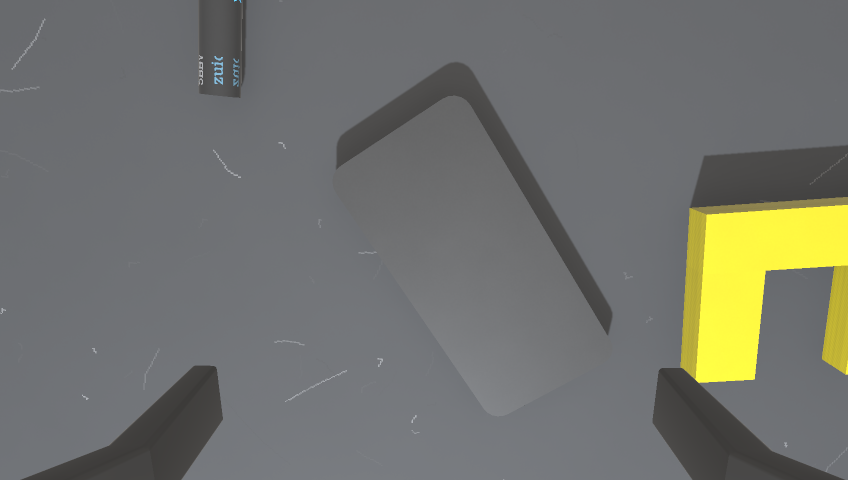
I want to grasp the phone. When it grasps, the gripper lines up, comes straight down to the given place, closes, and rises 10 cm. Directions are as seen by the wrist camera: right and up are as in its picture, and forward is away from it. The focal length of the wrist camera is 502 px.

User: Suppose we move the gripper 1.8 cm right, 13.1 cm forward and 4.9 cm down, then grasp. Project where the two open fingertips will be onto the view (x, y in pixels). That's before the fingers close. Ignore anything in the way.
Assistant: (366, 412) and (567, 413)

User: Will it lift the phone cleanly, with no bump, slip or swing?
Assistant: No.

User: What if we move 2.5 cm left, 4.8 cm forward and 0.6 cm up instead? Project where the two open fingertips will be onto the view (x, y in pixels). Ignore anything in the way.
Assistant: (202, 330) and (506, 330)

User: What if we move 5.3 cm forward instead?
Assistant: (284, 345) and (580, 346)

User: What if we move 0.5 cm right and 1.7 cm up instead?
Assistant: (242, 317) and (678, 318)

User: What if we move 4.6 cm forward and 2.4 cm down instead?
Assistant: (279, 424) and (587, 426)

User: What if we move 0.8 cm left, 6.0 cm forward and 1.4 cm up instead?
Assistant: (267, 299) and (549, 300)
